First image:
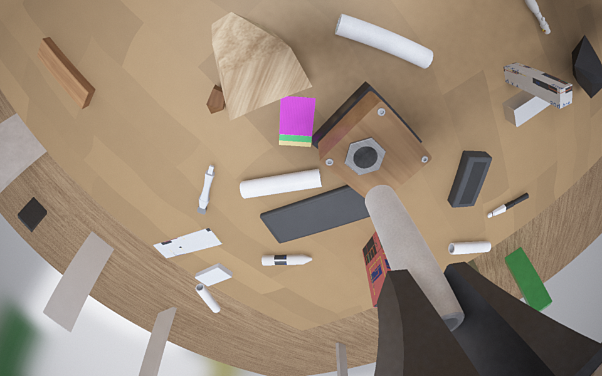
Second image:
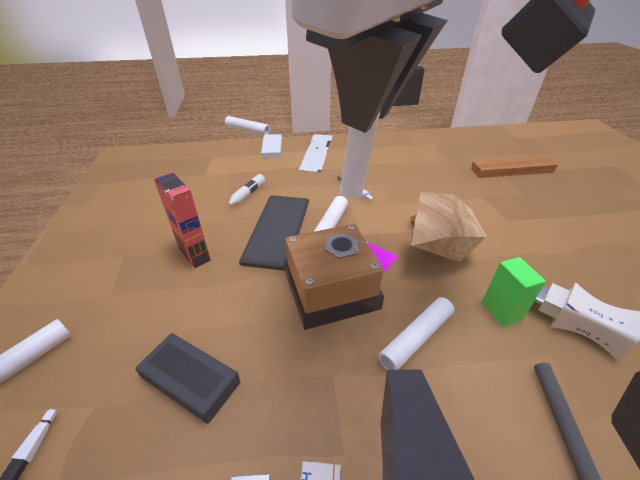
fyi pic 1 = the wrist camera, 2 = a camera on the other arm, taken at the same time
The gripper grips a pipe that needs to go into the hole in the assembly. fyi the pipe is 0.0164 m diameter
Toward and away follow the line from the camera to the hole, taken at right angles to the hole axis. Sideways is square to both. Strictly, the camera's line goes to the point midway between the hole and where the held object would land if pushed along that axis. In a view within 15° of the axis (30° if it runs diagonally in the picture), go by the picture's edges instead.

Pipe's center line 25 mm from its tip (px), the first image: (395, 229)
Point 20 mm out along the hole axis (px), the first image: (372, 173)
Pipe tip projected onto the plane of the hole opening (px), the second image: (347, 243)
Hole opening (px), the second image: (341, 244)
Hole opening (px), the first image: (365, 157)

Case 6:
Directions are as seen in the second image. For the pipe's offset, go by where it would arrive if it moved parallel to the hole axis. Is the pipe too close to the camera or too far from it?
Too far

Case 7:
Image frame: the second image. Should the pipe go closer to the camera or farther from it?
Closer

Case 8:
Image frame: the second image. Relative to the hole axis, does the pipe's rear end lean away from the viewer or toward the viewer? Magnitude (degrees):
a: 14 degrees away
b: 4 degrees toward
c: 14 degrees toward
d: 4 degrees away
b

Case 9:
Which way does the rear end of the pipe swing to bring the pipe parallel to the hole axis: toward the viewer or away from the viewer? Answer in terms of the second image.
Away
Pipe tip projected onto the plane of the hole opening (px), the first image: (361, 152)
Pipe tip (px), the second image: (351, 191)
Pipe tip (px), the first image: (380, 198)
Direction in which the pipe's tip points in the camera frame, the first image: [-0.01, -0.48, 0.88]

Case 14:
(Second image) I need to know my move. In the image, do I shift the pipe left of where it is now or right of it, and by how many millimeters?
Left of it, 4.7 mm

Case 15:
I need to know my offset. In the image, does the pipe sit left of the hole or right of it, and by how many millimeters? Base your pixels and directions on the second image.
Right of it, 4.7 mm
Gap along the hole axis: 50.2 mm
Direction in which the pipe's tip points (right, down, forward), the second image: [-0.08, 0.69, 0.72]

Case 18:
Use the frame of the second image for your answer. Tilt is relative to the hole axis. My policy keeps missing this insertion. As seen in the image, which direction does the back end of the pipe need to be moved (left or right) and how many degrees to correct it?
Left, 5 degrees

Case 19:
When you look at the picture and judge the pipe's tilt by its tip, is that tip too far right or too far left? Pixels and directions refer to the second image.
The tip is too far left.
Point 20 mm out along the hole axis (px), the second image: (342, 224)
